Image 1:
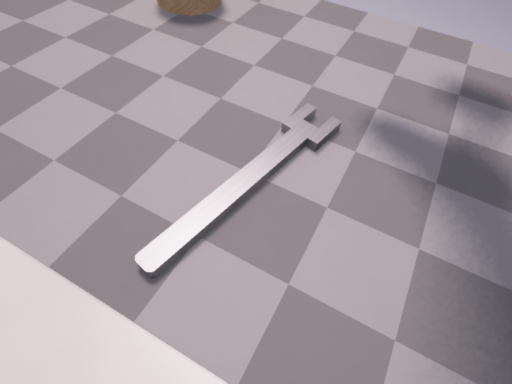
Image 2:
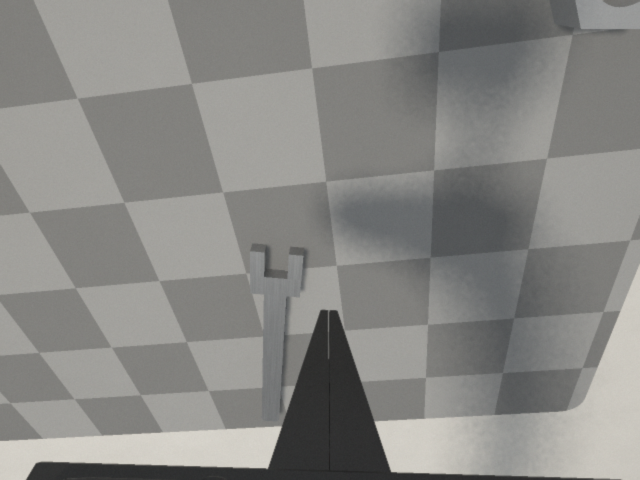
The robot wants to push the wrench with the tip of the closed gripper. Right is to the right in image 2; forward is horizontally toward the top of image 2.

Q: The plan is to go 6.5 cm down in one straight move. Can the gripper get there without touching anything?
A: Yes.
